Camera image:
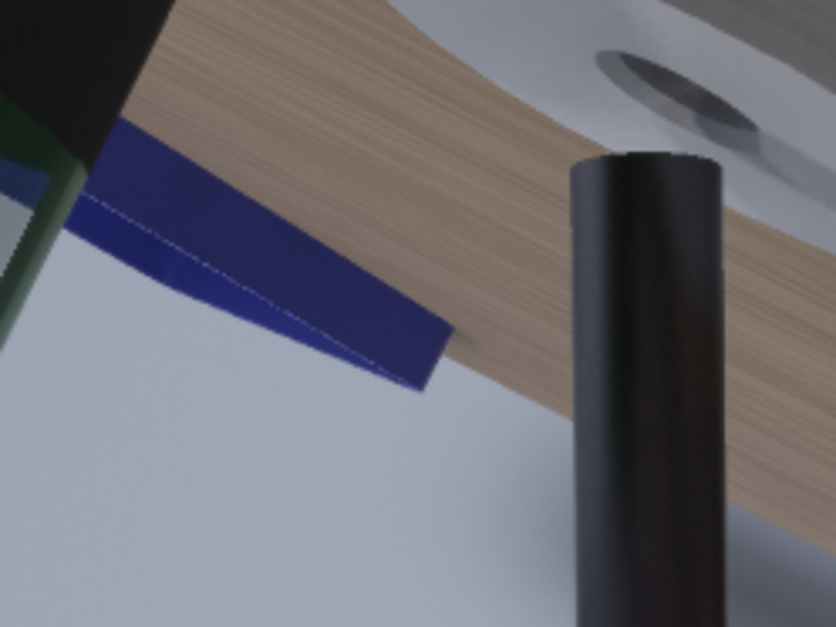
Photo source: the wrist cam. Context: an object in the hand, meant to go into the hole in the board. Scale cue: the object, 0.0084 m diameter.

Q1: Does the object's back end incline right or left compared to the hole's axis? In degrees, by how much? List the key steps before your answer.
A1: Tip at (646, 169)
20 mm back along its center line: (650, 537)
If it were straight, that would be at (481, 497)
The difference has a component of 168.4 px right
At about 18.27 px/mm, that's 168.4 / 18.27 = 9.2 mm
Its back end leans asin(9.2 / 20) = 27° that way, so its tip points left
So: Right, 27 degrees
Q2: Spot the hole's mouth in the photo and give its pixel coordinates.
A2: (682, 103)
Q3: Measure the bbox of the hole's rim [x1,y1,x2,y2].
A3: [609, 59, 756, 146]
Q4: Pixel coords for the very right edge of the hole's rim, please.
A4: (755, 143)
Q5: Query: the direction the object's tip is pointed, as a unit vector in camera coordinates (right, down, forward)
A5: [-0.01, -1.00, -0.04]
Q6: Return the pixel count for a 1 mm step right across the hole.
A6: 18.5
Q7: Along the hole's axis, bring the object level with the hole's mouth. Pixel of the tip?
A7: (680, 102)
